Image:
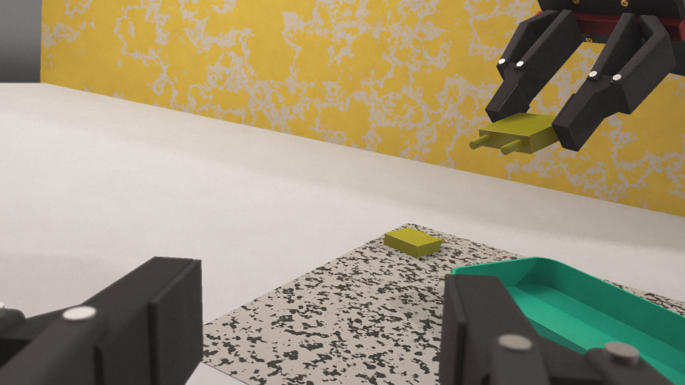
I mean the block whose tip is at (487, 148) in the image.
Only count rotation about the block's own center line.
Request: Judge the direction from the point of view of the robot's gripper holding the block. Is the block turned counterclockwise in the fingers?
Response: No
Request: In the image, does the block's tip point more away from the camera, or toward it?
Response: Toward
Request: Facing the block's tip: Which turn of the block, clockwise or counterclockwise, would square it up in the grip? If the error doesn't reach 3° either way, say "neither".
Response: Clockwise
